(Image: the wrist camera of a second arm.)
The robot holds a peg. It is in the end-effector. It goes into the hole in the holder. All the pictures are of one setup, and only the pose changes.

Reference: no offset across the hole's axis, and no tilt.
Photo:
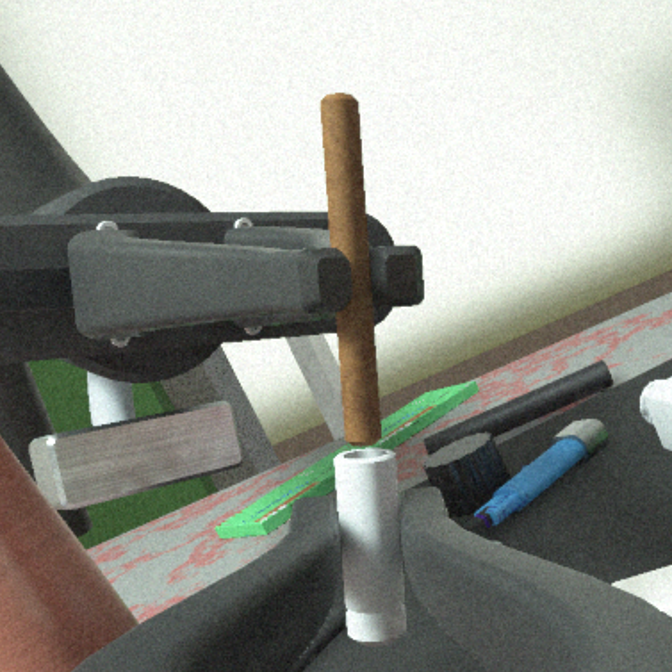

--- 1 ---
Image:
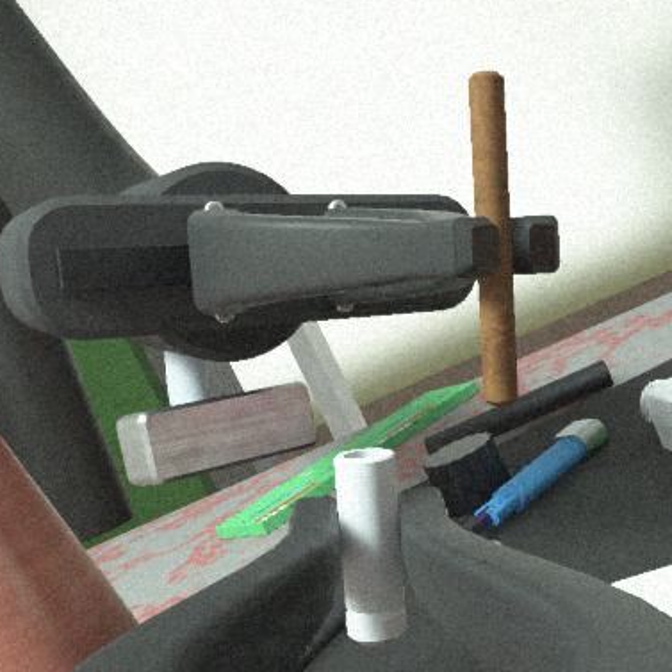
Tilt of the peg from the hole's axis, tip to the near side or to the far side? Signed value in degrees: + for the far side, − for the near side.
0
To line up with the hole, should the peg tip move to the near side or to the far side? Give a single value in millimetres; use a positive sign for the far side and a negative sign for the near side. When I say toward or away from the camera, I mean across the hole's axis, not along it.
-7.9
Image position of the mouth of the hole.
x=364, y=454
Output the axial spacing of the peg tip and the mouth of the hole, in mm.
5.9

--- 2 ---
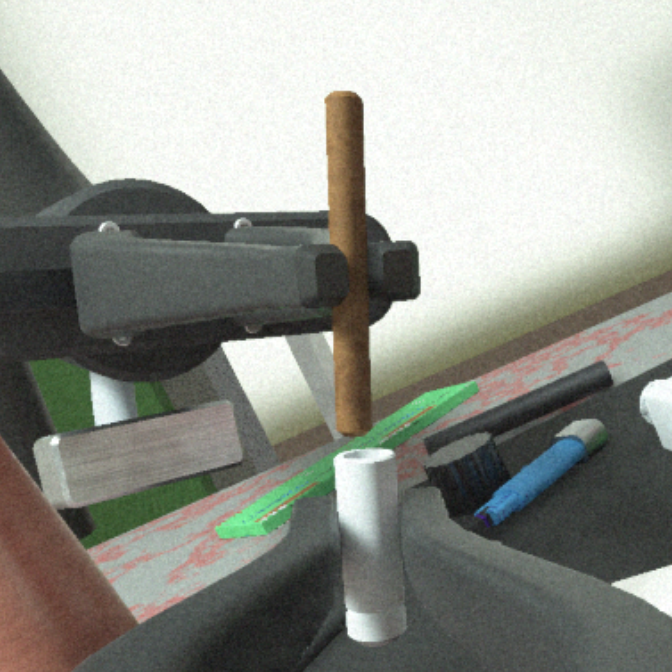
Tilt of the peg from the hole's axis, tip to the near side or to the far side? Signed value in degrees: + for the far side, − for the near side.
1
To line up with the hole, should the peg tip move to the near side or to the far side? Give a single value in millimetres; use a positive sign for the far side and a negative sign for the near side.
-4.1
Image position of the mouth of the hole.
x=364, y=454
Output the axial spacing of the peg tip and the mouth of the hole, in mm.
2.8

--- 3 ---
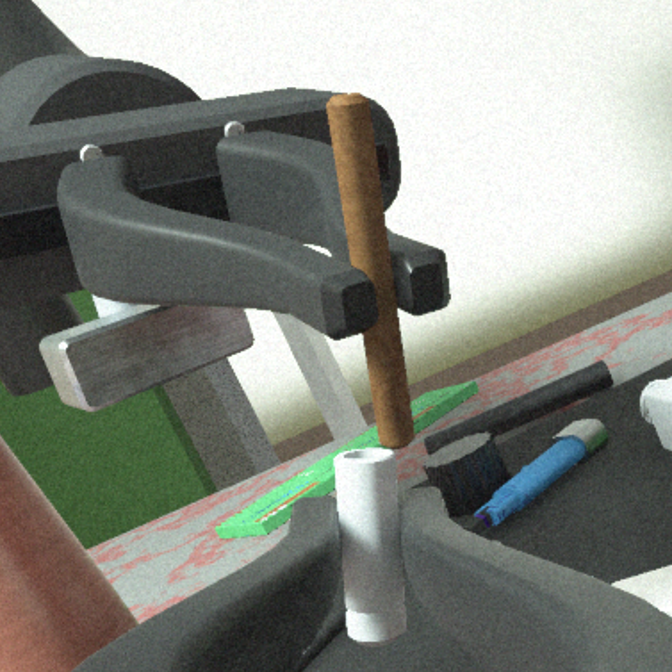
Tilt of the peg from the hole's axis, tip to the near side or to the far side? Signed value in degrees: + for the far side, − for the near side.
16
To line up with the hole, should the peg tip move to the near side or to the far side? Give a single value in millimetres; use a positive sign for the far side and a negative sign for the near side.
-0.1
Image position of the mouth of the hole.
x=364, y=454
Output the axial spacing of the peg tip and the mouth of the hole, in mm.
1.4

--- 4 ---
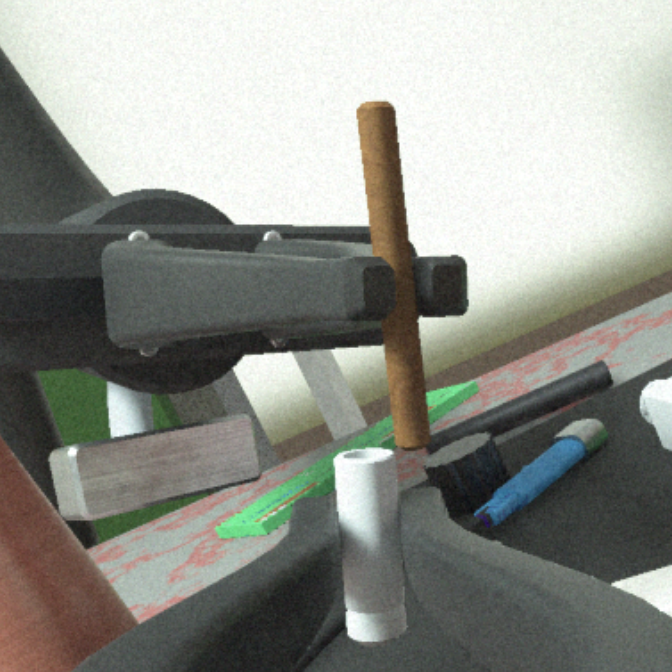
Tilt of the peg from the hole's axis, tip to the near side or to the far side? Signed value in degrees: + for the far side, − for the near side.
4
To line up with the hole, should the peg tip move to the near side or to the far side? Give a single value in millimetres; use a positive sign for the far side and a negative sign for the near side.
-1.2
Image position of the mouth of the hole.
x=364, y=454
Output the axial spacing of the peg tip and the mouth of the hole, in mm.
0.3
